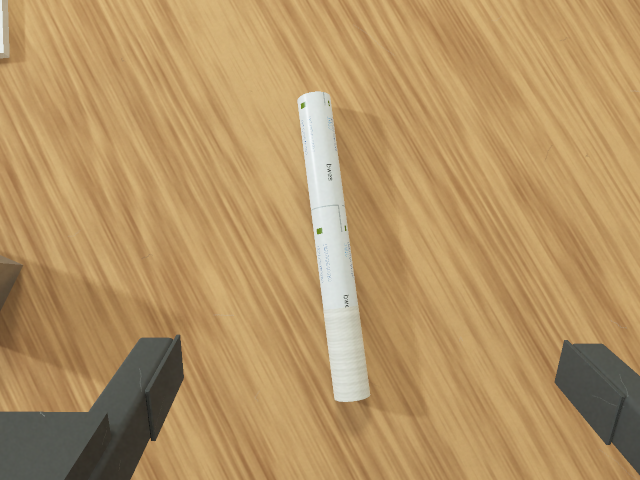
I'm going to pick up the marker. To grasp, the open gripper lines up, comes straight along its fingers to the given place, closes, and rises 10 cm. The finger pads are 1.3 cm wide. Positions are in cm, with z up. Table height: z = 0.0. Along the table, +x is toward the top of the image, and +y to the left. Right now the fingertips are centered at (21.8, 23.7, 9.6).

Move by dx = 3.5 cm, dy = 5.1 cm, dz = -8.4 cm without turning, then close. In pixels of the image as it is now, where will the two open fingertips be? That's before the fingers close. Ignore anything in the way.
(125, 248) and (339, 252)

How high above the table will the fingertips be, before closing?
1.1 cm

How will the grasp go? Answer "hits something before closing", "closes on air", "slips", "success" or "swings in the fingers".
hits something before closing
